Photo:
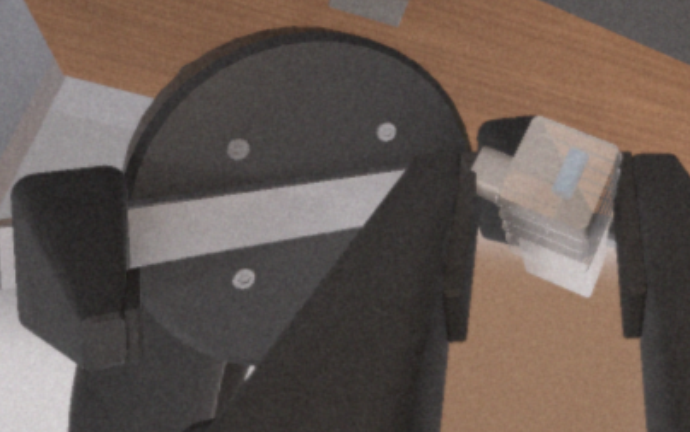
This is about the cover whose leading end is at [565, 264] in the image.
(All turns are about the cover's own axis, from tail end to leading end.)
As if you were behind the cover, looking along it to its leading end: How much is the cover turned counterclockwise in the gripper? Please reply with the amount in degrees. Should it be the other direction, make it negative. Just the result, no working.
-23.6
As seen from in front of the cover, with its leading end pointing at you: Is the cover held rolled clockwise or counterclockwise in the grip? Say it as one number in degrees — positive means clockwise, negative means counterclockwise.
-23.6
